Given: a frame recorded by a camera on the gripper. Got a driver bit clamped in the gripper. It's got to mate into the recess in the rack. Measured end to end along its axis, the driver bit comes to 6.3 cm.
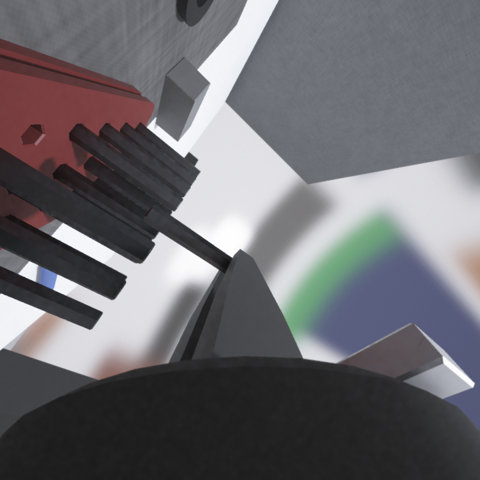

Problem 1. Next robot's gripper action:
It's lined up and straight, so slide it straight in.
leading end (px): (148, 212)
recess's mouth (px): (33, 135)
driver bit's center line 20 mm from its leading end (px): (188, 239)
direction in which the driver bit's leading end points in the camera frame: [-0.76, -0.55, -0.34]
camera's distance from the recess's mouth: 10.7 cm
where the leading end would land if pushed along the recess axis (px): (33, 136)
